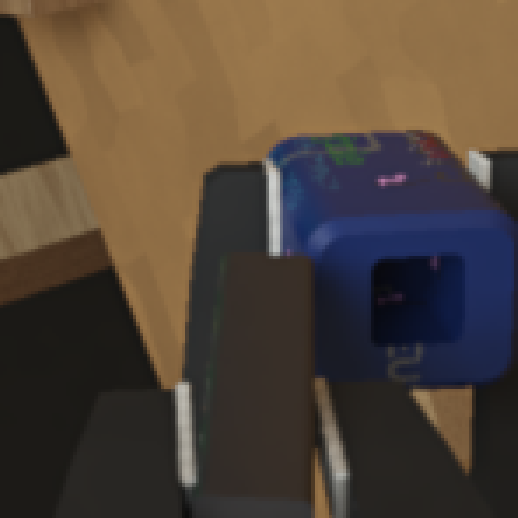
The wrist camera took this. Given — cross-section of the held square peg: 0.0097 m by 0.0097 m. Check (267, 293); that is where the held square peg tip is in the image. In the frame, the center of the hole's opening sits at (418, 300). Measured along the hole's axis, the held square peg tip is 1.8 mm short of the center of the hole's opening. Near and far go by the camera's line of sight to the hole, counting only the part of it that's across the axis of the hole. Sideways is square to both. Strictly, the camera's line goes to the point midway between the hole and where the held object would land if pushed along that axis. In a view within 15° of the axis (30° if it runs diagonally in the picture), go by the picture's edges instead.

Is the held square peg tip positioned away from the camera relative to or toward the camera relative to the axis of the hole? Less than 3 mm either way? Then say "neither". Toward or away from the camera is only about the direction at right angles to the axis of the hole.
toward

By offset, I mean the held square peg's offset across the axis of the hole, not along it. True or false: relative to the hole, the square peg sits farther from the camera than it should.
False

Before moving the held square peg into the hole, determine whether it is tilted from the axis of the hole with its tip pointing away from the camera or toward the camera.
toward

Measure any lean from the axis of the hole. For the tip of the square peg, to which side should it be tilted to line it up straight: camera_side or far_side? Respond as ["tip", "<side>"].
["tip", "far_side"]

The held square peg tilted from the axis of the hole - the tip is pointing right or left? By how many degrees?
right, 12.1 degrees

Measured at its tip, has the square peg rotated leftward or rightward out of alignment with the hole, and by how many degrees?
Rightward, 12.1°

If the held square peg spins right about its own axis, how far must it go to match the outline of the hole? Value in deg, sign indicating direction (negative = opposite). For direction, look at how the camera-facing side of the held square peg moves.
-1.6

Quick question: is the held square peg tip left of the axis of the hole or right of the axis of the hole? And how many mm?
left, 14 mm

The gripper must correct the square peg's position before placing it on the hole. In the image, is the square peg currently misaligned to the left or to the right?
To the left

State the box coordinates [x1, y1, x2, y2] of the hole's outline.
[370, 253, 466, 348]

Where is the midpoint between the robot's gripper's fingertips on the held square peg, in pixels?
(251, 407)

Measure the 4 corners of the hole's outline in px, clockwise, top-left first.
(371, 258), (466, 253), (463, 342), (370, 348)

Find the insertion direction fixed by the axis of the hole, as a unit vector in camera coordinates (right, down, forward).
[-0.11, -0.29, 0.95]

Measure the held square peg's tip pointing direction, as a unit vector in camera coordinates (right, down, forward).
[0.06, -0.42, 0.91]

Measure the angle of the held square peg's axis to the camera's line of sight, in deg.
30.3 degrees

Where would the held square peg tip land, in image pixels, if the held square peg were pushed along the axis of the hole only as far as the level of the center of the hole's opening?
(265, 287)
